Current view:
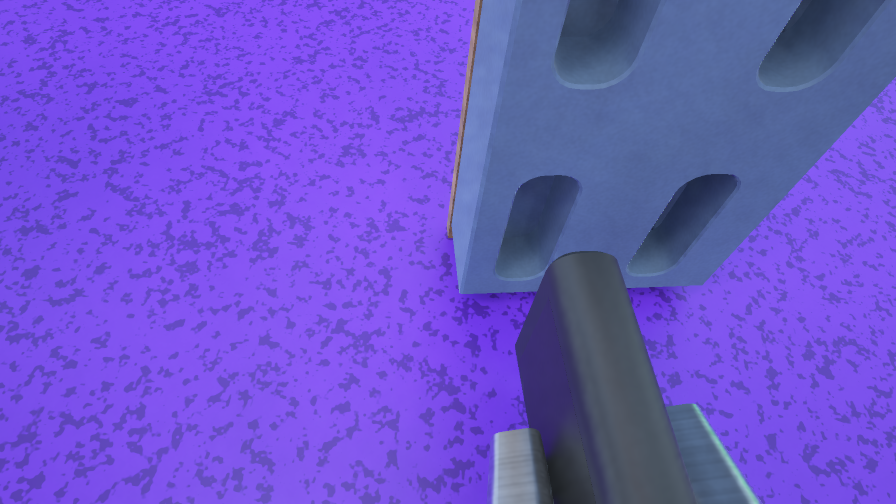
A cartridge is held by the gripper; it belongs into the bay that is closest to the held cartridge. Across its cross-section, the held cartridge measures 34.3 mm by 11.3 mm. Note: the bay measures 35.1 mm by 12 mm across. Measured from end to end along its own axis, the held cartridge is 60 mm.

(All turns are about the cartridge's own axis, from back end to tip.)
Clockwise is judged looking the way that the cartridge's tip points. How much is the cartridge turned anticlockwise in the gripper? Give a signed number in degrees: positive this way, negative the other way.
-17
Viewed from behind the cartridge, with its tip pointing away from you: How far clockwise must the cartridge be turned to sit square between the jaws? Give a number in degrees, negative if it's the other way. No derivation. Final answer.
-17
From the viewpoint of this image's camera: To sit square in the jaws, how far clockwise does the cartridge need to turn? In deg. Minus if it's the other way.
-17
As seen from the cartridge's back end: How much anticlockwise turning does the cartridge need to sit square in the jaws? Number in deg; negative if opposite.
17
